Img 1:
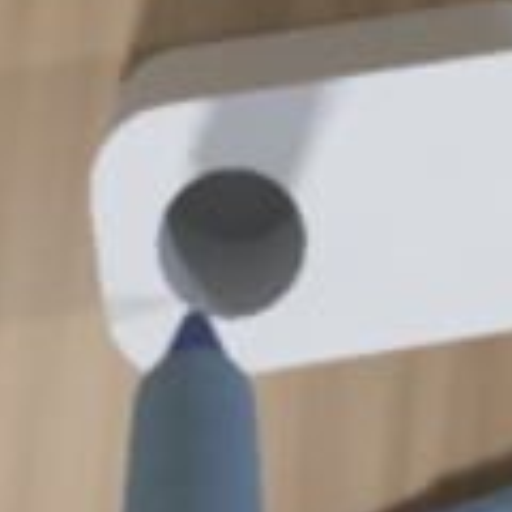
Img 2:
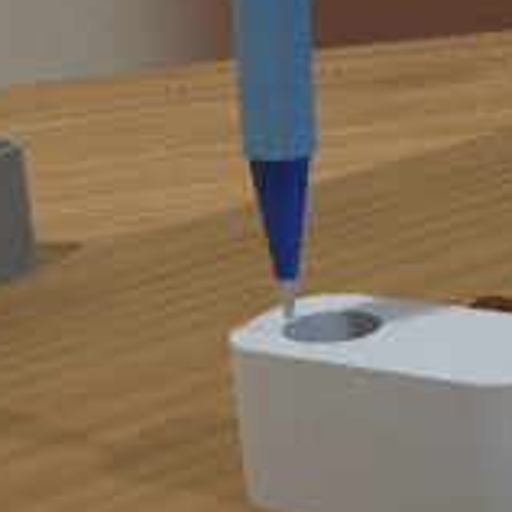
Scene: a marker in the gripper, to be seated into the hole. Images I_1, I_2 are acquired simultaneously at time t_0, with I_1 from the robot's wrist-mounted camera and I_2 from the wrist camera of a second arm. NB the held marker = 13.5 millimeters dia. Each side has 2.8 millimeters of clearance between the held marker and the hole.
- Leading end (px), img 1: (195, 305)
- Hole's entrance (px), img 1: (231, 243)
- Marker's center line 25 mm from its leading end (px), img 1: (194, 385)
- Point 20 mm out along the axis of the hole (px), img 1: (227, 300)
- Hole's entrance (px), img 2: (331, 326)
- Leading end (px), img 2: (289, 318)
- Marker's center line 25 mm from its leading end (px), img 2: (281, 188)
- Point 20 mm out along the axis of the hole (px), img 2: (322, 223)
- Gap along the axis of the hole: 3.0 mm
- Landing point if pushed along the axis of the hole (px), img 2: (290, 333)
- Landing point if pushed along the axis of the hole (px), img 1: (197, 296)
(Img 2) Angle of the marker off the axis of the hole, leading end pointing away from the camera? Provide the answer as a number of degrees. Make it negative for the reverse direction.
2
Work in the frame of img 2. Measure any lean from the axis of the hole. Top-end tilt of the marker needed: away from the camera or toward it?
The top end needs tilting 2° away from the camera.
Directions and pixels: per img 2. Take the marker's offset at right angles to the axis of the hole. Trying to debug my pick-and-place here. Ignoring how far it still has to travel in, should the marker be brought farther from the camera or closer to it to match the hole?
Farther
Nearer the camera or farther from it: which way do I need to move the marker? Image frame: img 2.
Farther from it.
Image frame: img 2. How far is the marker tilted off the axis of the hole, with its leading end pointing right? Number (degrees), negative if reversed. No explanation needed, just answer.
-2
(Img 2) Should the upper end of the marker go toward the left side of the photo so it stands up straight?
Yes
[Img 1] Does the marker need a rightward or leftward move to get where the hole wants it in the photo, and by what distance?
Rightward, 3.7 mm
